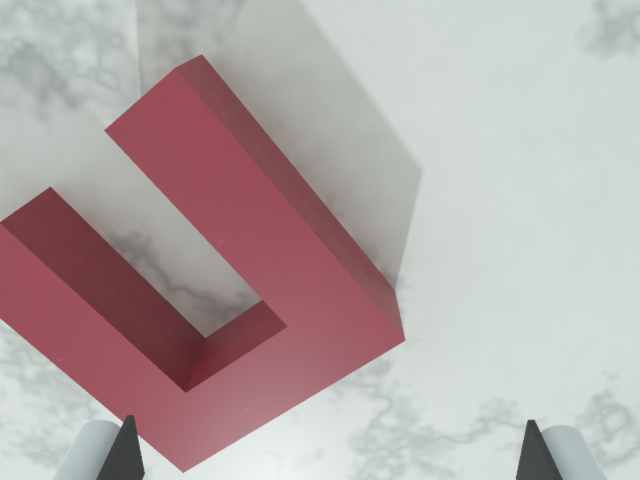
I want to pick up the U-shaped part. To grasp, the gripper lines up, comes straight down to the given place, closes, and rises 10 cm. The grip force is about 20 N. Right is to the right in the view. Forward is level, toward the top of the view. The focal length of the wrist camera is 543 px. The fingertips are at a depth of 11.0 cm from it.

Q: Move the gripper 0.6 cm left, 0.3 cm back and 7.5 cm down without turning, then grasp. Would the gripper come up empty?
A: No

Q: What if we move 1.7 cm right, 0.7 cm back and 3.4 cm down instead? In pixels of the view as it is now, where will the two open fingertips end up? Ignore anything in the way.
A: (247, 366) and (540, 369)
